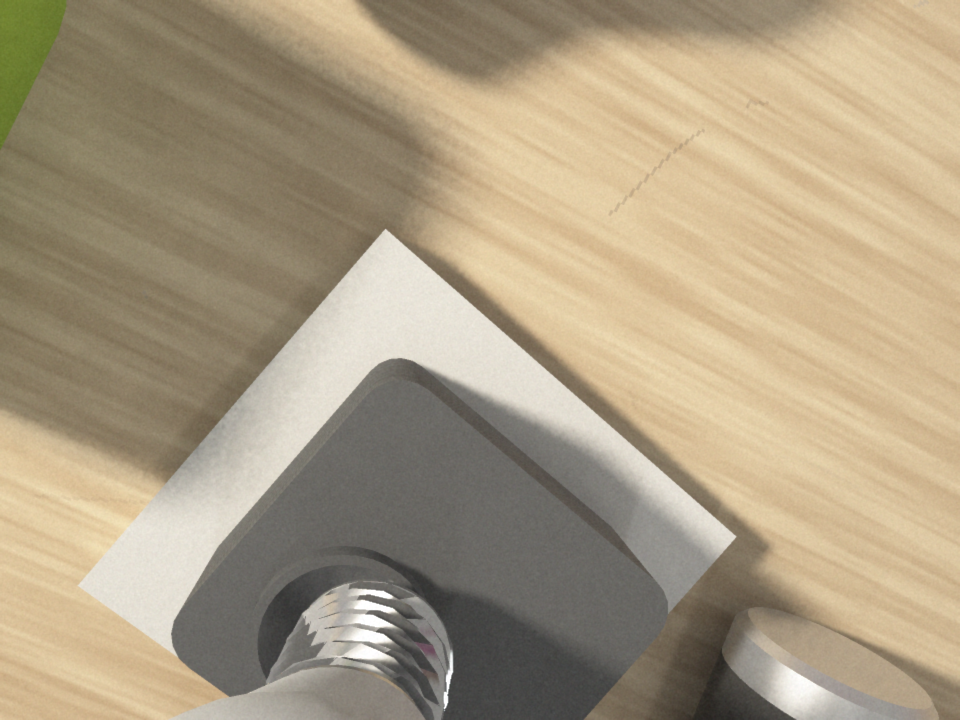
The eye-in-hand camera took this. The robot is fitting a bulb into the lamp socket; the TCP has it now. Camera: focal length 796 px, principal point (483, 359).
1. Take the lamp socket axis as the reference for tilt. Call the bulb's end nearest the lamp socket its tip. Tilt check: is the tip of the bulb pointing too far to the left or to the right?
right
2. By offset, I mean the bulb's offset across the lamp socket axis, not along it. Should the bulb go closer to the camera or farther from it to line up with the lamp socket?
Farther
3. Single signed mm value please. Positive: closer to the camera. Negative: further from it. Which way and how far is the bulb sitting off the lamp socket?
1.2
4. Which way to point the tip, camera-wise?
Away from the camera.
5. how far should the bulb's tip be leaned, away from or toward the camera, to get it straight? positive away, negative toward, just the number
+4°
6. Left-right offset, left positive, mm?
-5.3 mm
